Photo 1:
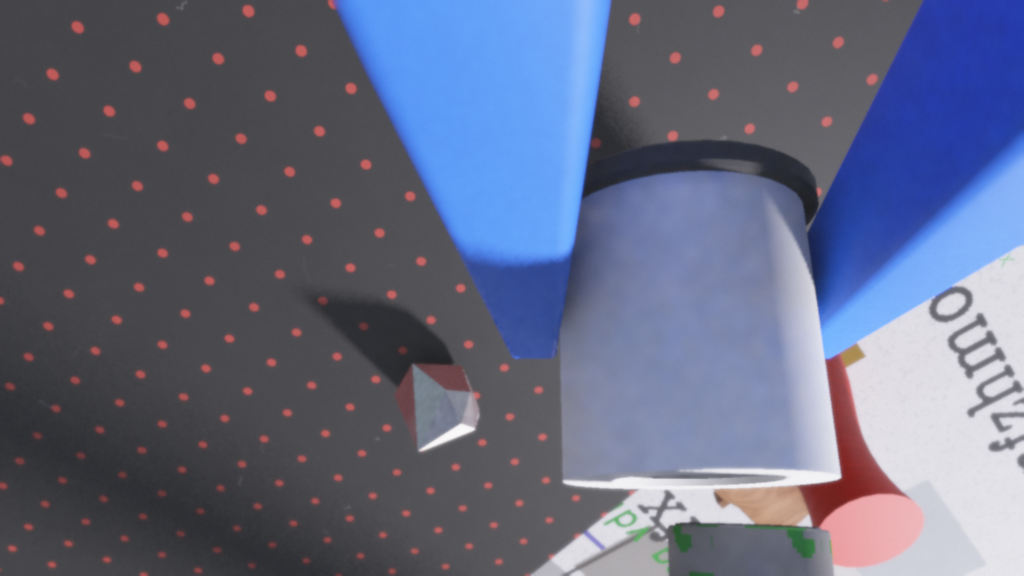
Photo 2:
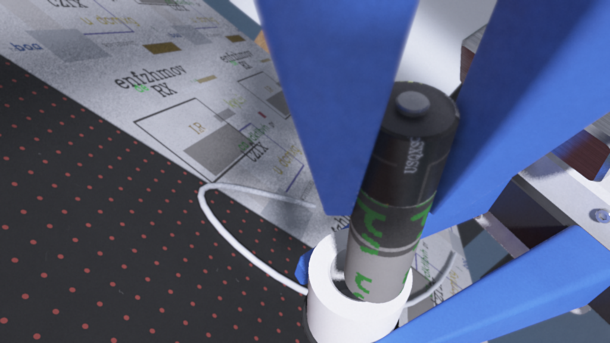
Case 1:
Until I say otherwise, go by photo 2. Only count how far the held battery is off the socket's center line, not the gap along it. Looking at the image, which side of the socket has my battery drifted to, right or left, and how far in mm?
Right, 3.5 mm
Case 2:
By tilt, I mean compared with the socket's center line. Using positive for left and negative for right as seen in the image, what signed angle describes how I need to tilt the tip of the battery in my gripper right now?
2°
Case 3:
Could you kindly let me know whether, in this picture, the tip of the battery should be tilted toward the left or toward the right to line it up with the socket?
The tip should be tilted toward the left.
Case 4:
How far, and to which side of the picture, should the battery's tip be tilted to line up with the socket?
2° to the left
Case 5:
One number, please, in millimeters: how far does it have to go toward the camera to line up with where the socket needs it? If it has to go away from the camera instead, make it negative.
-2.4 mm
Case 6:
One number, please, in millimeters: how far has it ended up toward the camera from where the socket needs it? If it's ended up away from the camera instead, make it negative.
+2.4 mm
